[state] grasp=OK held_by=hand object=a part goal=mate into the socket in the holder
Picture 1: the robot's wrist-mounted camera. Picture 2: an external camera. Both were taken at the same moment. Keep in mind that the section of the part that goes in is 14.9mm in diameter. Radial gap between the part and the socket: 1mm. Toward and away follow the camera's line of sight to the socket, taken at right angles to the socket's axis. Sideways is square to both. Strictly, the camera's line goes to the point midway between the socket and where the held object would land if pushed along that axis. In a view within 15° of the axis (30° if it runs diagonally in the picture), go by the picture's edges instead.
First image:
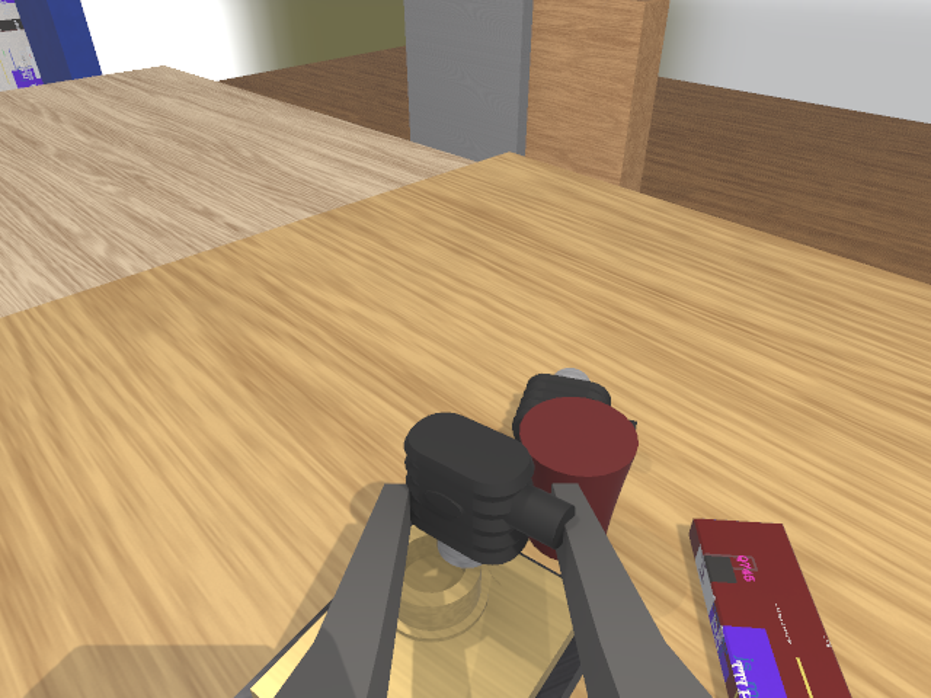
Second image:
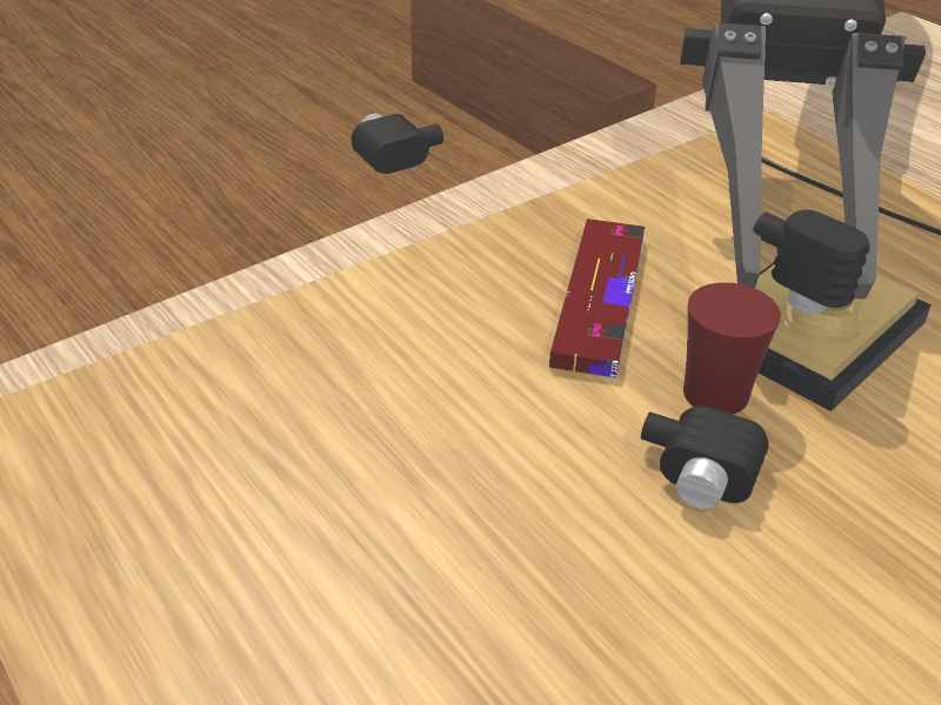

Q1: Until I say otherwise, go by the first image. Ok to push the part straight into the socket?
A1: No. Tilt the part's back end 3° to the near side, pivoting on its tip. Move the part 8.7 mm left and 4.6 mm to the near side. Then slide it straight in.
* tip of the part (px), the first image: (466, 545)
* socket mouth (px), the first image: (432, 562)
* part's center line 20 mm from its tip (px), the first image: (467, 486)
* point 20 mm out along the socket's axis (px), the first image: (429, 506)
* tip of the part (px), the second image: (807, 301)
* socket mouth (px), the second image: (829, 297)
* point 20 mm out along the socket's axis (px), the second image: (841, 253)
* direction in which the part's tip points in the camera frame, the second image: [-0.01, 0.75, 0.67]
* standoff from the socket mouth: 0.5 mm
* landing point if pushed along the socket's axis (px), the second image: (807, 302)
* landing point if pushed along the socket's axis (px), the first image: (466, 546)
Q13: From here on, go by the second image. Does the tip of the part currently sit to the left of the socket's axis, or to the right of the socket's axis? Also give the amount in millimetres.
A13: 7.0 mm left
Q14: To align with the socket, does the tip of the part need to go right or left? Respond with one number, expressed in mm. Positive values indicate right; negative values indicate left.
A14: +7.0
